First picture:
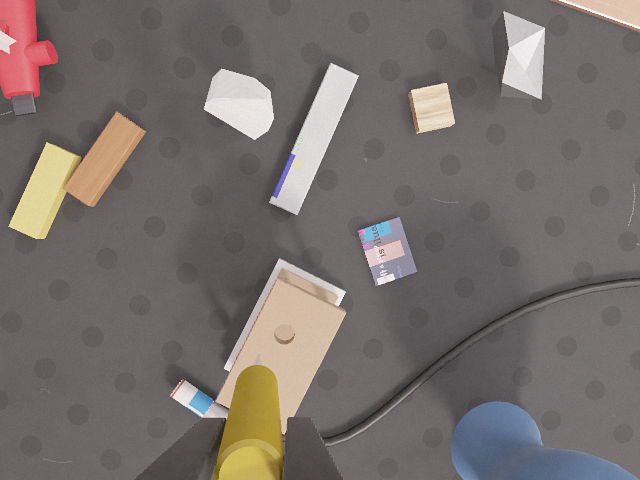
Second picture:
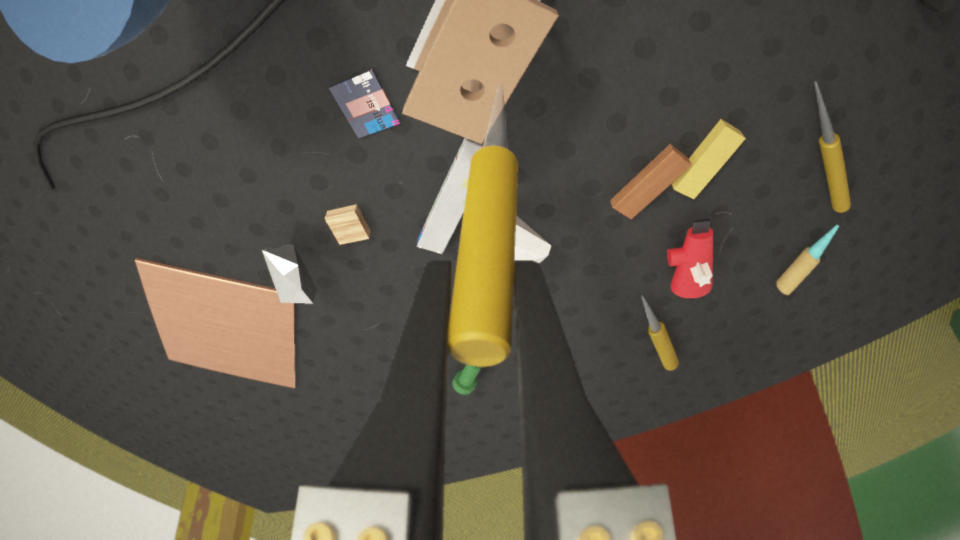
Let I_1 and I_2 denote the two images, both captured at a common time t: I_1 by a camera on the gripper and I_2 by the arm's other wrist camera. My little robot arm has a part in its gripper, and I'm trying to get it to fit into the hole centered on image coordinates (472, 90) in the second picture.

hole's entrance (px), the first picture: (284, 334)
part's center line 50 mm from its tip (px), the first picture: (256, 393)
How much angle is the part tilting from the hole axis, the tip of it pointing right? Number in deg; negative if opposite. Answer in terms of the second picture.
4
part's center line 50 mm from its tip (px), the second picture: (492, 181)
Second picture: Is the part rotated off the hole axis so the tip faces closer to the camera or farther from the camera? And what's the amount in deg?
closer, 4°
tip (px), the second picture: (500, 86)
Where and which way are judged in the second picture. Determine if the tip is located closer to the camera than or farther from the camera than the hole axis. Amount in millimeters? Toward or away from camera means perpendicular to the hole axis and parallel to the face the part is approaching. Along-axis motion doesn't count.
closer, 6.4 mm
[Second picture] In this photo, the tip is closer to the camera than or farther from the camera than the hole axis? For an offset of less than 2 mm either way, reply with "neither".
closer
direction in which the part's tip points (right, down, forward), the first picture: [-0.12, 0.04, 0.99]
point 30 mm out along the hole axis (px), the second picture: (471, 132)
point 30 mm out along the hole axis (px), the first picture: (281, 354)
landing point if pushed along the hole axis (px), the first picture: (261, 349)
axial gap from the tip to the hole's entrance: 9.9 mm
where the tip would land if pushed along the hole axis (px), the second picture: (499, 74)
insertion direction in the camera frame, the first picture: [-0.04, -0.04, 1.00]
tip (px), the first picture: (259, 356)
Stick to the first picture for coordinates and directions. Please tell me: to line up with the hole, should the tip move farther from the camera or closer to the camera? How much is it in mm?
closer, 8.5 mm
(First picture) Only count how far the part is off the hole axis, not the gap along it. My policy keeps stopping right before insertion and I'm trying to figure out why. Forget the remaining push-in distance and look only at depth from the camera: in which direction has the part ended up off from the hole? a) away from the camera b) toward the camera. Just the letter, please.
a
